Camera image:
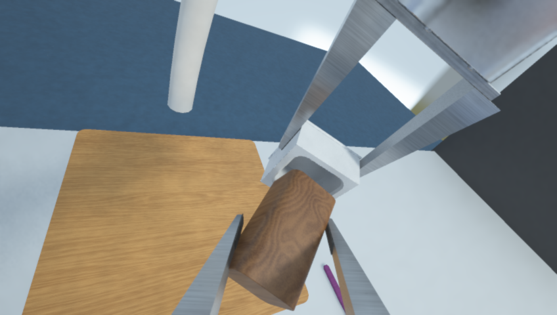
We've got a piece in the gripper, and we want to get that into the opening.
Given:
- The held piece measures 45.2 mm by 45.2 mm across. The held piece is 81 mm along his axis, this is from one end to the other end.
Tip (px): [302, 192]
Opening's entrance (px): [306, 183]
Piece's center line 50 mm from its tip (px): [275, 245]
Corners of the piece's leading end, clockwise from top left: [270, 183], [296, 165], [340, 202], [307, 212]
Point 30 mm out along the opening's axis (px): [299, 212]
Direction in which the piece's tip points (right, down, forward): [0.45, -0.67, 0.59]
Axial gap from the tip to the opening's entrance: 8.2 mm
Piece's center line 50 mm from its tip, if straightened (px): [289, 247]
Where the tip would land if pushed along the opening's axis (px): [304, 184]
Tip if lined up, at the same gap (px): [304, 190]
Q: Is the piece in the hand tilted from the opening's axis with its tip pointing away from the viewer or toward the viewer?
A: Toward
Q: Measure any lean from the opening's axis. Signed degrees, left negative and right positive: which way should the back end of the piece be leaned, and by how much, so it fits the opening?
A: +11.7°
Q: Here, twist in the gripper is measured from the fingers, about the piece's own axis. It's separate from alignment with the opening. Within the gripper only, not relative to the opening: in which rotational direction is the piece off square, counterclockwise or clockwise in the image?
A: Clockwise
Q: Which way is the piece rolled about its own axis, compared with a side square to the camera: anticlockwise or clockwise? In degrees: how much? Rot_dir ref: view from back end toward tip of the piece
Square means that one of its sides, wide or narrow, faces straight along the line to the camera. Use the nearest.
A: Clockwise, 21.7 degrees
